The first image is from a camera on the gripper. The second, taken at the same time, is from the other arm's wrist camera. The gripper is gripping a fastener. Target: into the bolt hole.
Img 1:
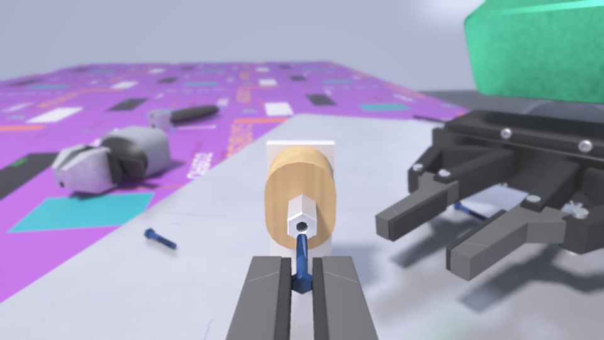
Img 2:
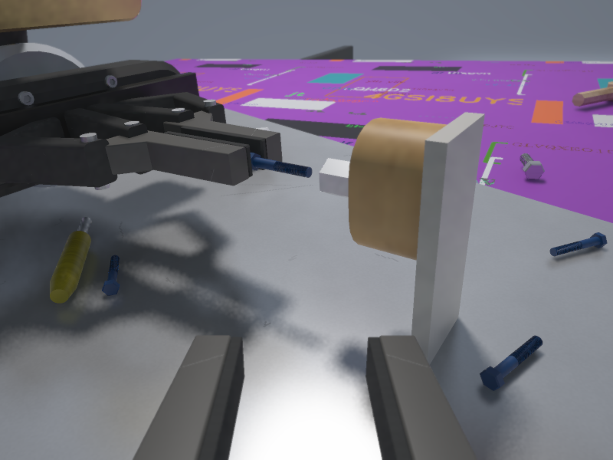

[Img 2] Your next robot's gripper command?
It's lined up and straight, so guide it straight in.
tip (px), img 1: (301, 237)
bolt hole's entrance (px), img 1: (302, 227)
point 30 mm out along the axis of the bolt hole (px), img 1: (301, 296)
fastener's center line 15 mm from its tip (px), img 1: (301, 270)
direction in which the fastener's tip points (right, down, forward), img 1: [0.00, -0.35, 0.94]
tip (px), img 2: (309, 172)
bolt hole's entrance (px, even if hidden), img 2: (327, 176)
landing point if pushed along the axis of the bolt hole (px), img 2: (327, 176)
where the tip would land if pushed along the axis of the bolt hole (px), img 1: (302, 227)
